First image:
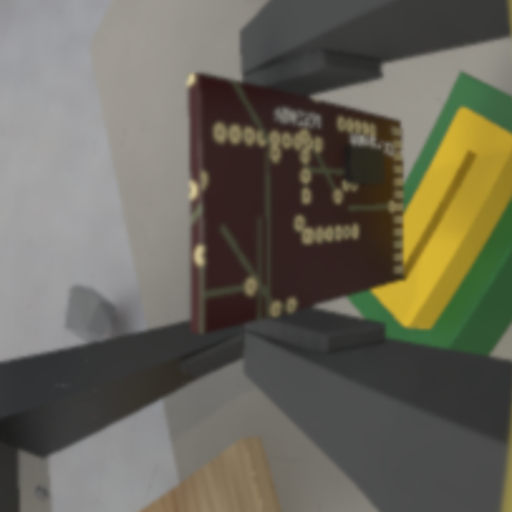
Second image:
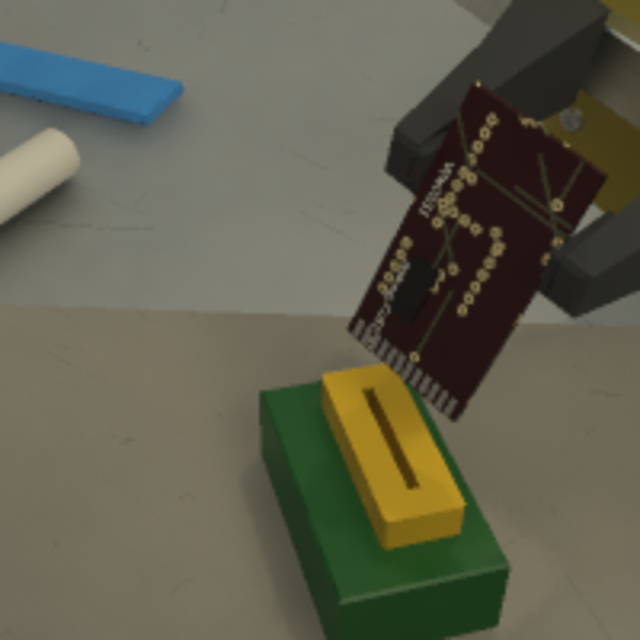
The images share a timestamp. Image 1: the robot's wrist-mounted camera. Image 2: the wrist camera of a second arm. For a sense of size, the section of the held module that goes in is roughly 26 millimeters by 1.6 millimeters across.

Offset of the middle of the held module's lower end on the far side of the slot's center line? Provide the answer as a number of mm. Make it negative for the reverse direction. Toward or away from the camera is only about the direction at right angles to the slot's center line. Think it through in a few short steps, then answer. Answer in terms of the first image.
The first image: tip at (399, 200), slot at (437, 217)
The second image: tip at (400, 375), slot at (389, 436)
Let g be the gap along the axis, d the offset away from the first image's camera, and s the offset downward in the first image
s ≈ -0.7 mm
In the first image it looks 6.8 mm out along the axis: 0.62 g + 0.79 d = 6.8
In the second image it looks 10.8 mm out along the axis: 0.72 g - 0.43 d - 0.54 s = 10.8
Solving: g = 13.4 mm, d = -1.9 mm
Answer: -1.9

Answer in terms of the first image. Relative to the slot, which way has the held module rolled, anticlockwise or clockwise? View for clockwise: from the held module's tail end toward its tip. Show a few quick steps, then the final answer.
Across its tip, its midline runs from (397, 121) to (399, 279)
Matched to the slot, that would run from (435, 129) to (363, 266)
So it's rolled about 32° anticlockwise
Answer: Anticlockwise

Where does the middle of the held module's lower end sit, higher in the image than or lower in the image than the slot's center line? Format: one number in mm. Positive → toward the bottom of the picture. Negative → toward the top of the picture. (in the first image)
-0.7

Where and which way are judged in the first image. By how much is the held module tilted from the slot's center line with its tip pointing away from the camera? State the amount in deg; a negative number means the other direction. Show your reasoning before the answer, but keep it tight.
If it were straight, the held module would be seen about 42° from end-on
It's seen about 23° from end-on
Its tail end leans 42 - 23 = 19° nearer to the camera, so its tip points further from the camera
Answer: 19

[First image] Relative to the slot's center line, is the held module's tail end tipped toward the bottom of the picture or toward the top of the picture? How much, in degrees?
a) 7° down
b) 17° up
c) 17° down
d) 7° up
a

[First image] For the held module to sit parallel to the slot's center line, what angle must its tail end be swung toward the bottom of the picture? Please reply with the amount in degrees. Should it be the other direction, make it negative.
-7
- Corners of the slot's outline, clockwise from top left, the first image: (468, 149), (477, 154), (404, 281), (397, 275)
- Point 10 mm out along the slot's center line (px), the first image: (403, 206)
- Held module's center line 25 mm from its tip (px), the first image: (325, 201)
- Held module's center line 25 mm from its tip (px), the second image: (464, 260)
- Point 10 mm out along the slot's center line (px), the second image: (393, 395)
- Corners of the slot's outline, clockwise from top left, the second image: (361, 389), (372, 387), (420, 487), (408, 489)
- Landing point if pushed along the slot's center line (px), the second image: (395, 430)
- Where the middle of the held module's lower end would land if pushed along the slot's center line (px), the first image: (445, 215)
